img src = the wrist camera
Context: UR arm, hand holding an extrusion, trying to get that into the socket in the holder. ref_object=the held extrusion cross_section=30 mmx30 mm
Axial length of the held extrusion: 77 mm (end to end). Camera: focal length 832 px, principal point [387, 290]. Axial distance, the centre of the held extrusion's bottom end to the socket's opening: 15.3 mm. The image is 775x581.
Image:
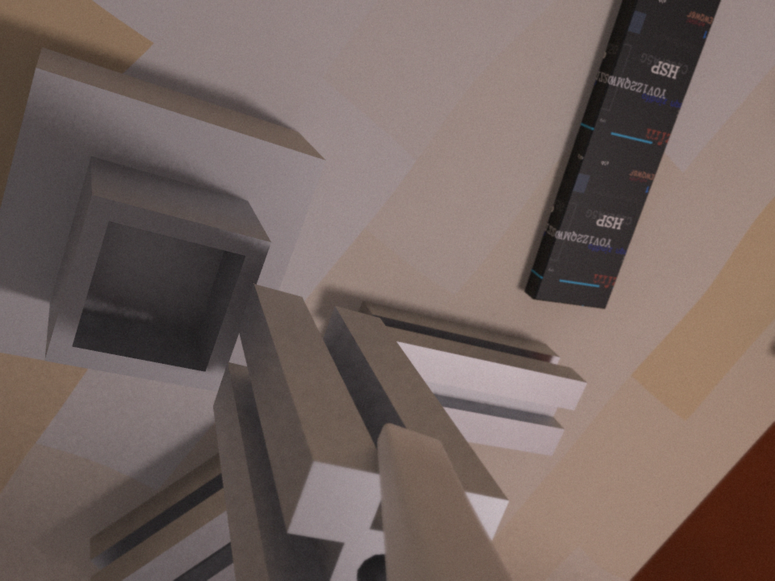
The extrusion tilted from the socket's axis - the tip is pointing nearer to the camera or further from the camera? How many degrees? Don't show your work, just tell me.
Further, 6 degrees
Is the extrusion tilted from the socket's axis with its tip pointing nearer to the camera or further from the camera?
Further
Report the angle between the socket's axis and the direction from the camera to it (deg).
24 degrees
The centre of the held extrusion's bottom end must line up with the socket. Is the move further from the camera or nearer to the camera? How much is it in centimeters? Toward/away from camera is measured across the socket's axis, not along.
Nearer, 1.8 cm
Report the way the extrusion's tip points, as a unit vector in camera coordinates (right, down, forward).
[-0.25, -0.31, 0.92]
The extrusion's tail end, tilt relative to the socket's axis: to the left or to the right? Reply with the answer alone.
Left
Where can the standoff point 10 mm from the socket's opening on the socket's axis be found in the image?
[163, 319]
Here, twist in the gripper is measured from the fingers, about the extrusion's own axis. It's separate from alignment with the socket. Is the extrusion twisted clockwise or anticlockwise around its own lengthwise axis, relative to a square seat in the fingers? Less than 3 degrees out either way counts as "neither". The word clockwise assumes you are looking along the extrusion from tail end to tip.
neither
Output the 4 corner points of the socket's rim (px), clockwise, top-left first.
[108, 220], [245, 255], [205, 371], [71, 346]
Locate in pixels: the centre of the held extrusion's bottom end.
[297, 361]
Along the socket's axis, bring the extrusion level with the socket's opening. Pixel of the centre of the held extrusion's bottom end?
[283, 332]
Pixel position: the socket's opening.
[159, 300]
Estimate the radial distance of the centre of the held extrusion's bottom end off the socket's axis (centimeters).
3.0 cm
